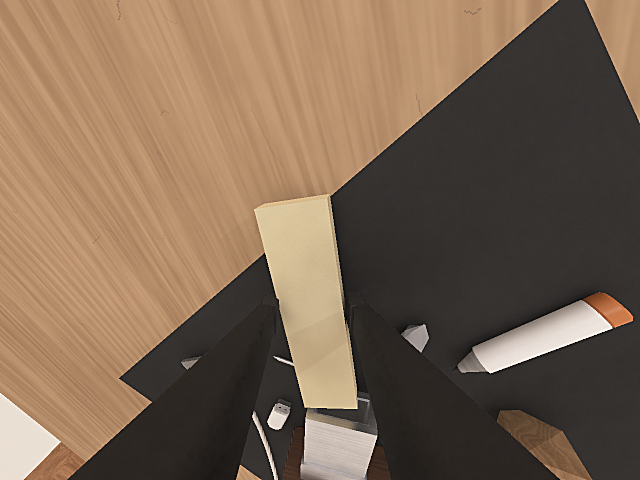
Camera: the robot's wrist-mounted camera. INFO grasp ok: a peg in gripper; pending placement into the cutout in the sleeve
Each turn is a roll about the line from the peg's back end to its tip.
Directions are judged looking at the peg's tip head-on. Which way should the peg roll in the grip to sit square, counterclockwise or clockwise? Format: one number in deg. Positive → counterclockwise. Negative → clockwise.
-8
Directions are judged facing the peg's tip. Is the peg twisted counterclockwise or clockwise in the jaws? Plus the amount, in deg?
counterclockwise, 8 degrees
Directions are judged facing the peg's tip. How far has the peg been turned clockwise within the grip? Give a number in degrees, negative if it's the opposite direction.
-8
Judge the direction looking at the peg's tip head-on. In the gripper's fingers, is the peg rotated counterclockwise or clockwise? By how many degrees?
counterclockwise, 8 degrees
